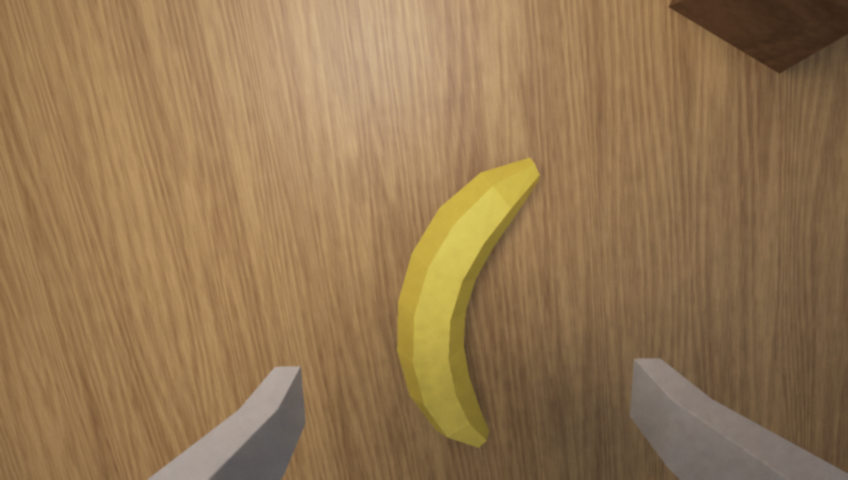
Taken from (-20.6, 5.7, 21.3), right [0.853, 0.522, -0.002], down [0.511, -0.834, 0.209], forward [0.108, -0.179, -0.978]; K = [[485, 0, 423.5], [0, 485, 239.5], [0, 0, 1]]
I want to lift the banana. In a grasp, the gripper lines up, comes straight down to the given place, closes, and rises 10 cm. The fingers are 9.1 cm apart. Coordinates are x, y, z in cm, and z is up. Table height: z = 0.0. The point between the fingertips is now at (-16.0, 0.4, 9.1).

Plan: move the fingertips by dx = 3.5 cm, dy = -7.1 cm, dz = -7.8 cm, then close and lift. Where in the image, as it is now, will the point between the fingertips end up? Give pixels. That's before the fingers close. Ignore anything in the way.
(434, 458)

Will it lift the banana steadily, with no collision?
No.
